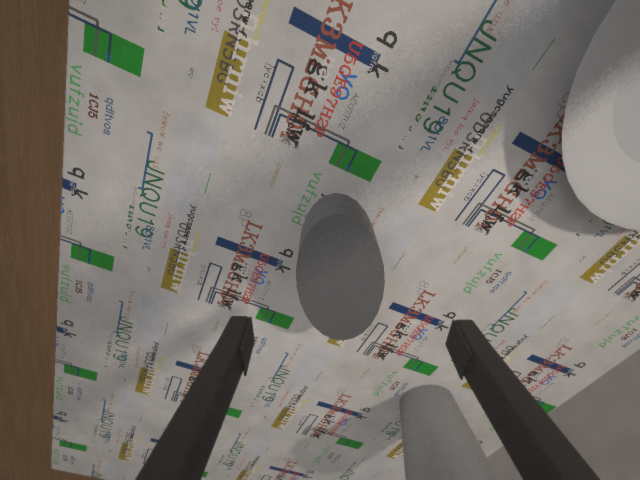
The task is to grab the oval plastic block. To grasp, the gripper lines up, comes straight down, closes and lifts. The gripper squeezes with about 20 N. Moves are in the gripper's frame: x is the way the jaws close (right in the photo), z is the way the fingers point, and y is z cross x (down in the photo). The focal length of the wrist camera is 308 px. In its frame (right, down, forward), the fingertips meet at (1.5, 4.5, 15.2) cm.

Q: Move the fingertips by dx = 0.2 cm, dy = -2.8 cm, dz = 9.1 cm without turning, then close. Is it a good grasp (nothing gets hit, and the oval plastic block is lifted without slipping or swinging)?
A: No.

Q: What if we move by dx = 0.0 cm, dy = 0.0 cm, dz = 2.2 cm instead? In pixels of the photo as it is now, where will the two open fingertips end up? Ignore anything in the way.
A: (261, 299) and (434, 302)

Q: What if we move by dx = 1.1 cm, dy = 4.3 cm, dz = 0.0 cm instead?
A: (279, 384) and (450, 387)

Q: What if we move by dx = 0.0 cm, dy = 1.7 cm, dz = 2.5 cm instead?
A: (264, 317) and (427, 320)

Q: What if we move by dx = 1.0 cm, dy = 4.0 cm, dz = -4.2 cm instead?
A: (264, 468) and (484, 472)
